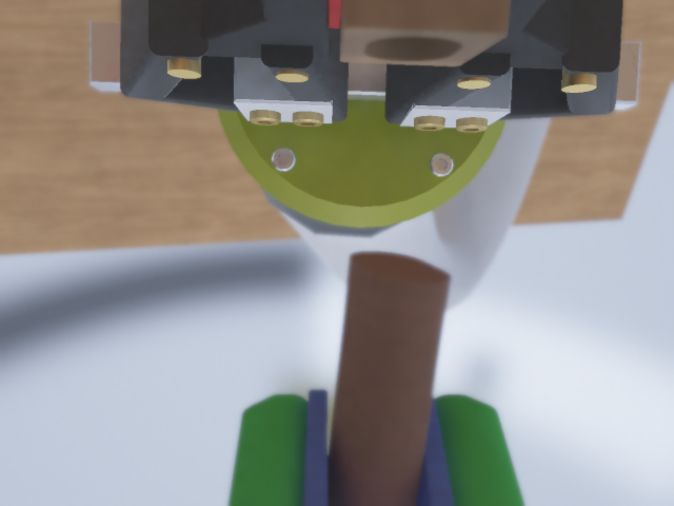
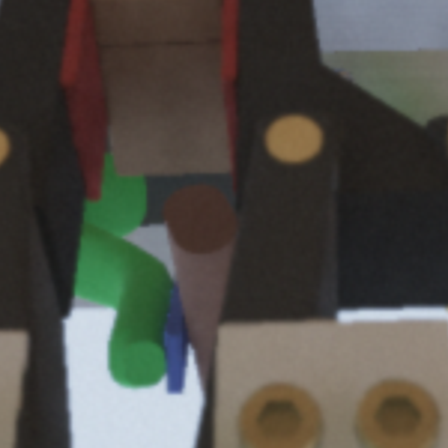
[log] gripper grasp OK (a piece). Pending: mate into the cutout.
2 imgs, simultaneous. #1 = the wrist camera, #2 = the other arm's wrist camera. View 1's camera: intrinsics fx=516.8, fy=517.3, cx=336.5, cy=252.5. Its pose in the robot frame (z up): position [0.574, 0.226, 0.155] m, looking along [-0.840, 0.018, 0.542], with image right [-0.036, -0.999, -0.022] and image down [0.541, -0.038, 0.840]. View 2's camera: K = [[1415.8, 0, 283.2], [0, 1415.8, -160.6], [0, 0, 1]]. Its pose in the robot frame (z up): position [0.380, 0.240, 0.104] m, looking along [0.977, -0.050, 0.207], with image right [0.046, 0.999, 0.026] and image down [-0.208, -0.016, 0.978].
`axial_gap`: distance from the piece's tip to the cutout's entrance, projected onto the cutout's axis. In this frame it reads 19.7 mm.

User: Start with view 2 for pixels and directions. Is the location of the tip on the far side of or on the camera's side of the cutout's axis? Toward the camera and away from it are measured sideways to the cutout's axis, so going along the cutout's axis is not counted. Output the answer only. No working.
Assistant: Far side
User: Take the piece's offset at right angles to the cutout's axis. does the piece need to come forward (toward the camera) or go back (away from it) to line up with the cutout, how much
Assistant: forward, 3 mm
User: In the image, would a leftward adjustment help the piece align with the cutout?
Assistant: Yes
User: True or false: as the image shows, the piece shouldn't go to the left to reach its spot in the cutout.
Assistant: False
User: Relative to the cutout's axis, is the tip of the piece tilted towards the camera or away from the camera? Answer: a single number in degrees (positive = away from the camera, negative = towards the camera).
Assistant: 2
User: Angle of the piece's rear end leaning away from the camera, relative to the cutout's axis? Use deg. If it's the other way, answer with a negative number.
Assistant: -2
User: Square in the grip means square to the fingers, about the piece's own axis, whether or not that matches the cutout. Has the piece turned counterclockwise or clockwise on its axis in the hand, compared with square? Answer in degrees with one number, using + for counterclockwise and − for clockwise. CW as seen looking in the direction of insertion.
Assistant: -22
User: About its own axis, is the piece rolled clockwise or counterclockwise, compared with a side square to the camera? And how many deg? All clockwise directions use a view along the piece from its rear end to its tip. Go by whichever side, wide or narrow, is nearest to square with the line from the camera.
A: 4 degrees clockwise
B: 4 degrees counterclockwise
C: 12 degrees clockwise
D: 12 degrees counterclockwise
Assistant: C
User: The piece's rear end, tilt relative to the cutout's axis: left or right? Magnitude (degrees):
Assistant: 4 degrees right
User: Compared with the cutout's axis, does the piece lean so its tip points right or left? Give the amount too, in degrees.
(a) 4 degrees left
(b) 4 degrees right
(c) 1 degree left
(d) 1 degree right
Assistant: a
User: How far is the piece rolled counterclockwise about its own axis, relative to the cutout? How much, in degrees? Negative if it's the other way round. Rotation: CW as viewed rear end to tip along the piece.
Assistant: -22
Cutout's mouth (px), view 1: [410, 50]
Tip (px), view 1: [398, 265]
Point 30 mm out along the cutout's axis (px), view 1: [393, 354]
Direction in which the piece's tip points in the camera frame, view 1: [0.10, -0.97, -0.22]
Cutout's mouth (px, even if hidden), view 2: [180, 117]
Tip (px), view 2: [200, 218]
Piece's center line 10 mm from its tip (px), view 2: [211, 276]
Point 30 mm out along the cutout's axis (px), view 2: [200, 299]
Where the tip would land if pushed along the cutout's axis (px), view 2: [187, 95]
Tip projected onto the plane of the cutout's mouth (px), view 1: [411, 42]
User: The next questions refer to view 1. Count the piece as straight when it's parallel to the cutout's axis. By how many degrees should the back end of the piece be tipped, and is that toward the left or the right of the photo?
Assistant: 4°, toward the right.
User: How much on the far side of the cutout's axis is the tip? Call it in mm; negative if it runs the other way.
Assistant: -3
